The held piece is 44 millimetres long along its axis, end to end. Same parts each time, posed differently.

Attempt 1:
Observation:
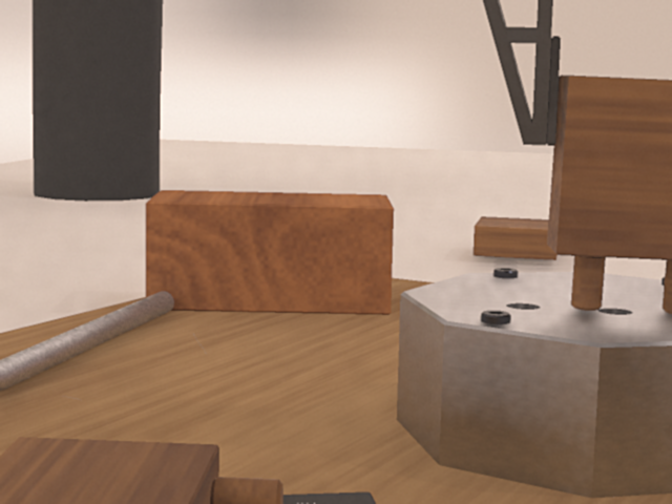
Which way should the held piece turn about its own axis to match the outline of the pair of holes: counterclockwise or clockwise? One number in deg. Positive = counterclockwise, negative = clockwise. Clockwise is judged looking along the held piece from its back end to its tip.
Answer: -9

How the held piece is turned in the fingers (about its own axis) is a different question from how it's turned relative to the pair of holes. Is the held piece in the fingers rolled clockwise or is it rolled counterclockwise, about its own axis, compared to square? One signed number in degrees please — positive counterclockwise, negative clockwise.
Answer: 9
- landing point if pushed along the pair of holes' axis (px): (631, 312)

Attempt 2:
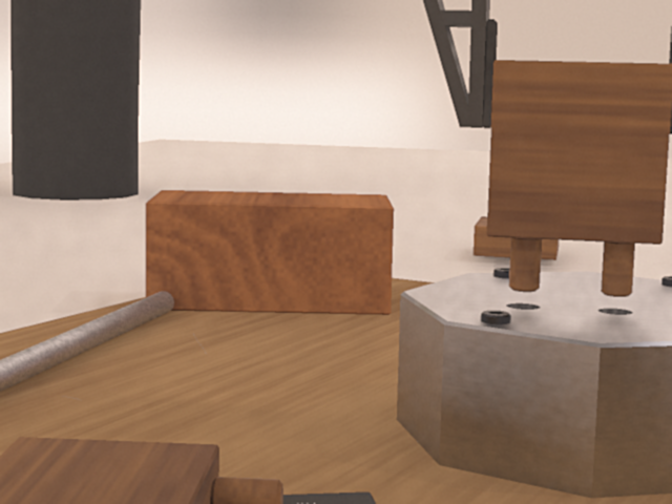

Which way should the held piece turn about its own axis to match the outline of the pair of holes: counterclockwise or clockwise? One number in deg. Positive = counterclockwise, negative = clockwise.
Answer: 0

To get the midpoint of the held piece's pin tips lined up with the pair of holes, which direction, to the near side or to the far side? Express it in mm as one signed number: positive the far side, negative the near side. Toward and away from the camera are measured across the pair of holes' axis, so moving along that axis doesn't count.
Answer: 0.0

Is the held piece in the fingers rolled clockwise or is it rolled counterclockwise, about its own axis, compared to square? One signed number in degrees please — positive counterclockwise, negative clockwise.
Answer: 0
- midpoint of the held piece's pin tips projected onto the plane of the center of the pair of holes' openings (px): (569, 308)

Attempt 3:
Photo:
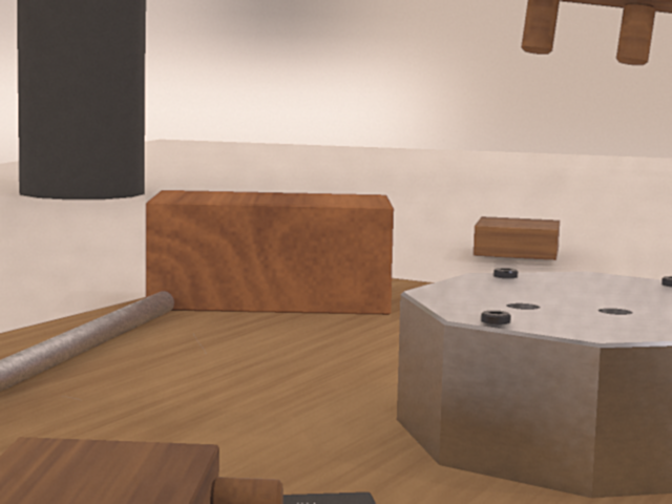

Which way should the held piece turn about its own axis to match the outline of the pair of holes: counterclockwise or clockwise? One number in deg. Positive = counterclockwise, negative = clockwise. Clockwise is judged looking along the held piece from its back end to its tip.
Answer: 0

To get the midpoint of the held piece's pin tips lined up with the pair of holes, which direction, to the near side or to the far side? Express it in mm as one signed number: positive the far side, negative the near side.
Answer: 2.4
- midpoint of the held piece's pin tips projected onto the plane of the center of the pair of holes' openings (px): (570, 311)

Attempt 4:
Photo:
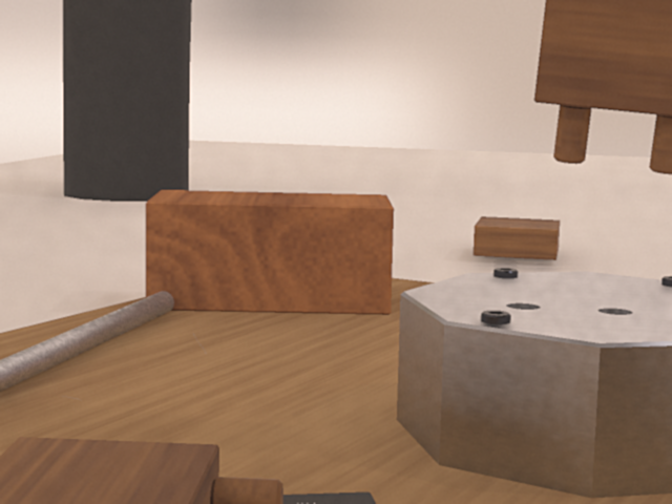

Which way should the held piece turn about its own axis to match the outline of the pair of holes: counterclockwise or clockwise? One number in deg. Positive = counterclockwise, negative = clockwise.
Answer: 3

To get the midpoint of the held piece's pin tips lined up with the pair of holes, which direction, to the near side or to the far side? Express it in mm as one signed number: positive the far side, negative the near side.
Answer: 4.3
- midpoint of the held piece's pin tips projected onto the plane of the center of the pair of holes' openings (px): (607, 315)

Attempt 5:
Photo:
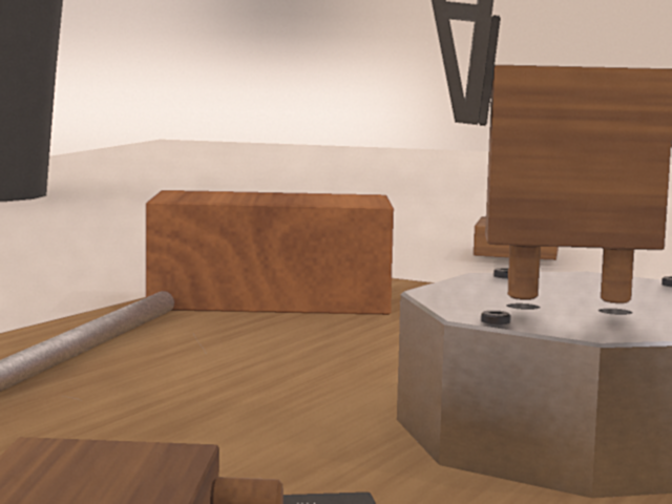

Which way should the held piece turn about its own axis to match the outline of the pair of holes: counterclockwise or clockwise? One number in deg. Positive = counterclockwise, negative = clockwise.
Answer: -5

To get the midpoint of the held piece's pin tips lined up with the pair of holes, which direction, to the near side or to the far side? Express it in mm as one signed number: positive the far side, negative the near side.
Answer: 2.9

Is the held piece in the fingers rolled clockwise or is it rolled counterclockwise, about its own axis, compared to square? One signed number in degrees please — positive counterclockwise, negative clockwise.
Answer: 0
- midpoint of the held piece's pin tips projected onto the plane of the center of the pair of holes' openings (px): (568, 311)

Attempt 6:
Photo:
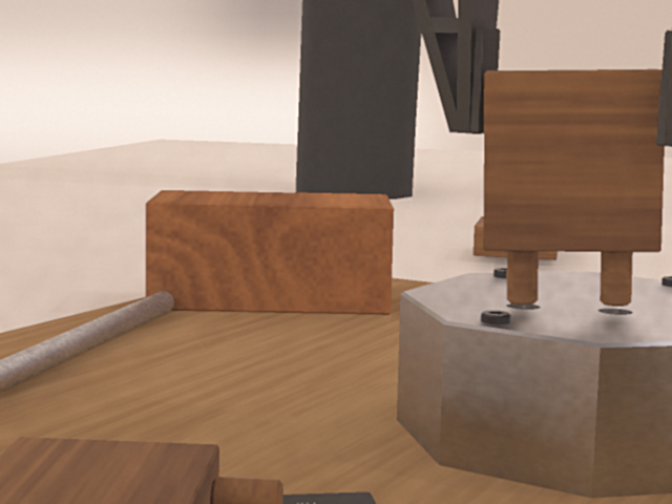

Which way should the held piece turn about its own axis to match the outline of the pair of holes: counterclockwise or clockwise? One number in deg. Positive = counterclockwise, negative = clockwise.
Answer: -2

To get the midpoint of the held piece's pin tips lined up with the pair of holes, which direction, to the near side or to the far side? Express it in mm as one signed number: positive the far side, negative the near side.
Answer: 3.2

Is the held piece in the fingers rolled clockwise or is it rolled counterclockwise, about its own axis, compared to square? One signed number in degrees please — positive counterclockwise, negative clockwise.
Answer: 22
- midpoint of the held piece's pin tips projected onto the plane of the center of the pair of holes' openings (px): (568, 312)

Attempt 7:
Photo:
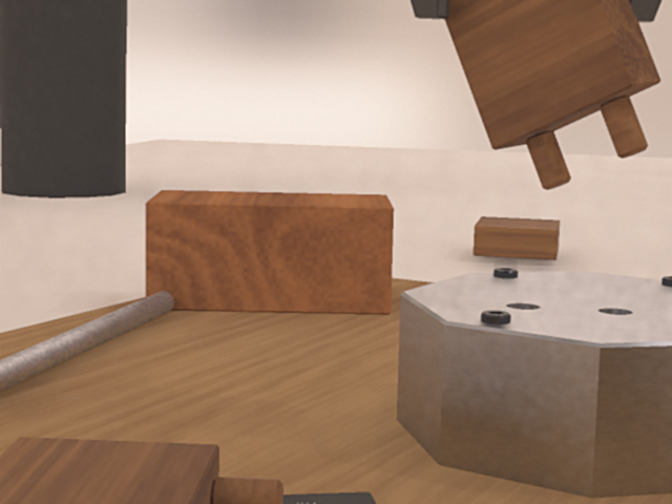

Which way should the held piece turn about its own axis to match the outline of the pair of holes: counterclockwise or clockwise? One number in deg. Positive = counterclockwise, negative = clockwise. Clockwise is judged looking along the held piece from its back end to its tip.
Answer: 31

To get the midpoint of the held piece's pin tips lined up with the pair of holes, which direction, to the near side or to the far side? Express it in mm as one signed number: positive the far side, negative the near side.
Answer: -1.8
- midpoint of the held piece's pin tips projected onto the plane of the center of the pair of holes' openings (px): (587, 308)

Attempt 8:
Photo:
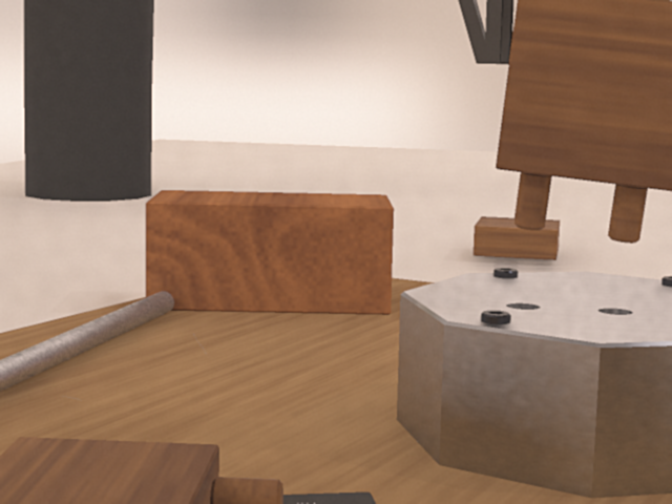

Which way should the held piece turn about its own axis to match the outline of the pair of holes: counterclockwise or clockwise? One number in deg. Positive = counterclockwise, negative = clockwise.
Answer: 1

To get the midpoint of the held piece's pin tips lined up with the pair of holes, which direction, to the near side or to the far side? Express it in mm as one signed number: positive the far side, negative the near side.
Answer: 5.4

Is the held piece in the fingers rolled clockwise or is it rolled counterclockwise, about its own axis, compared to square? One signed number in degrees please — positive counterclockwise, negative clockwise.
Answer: 0
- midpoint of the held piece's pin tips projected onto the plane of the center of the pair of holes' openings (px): (571, 314)
